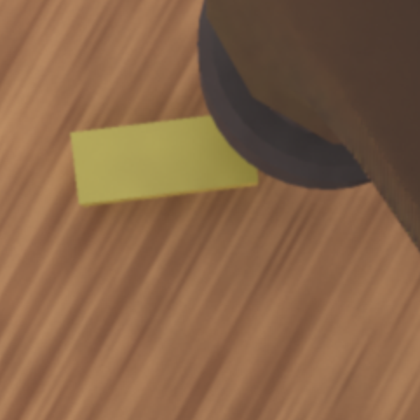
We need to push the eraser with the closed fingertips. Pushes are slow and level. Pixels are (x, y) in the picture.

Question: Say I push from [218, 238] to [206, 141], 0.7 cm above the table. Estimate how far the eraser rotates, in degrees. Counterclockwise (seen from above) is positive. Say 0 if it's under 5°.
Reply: 41
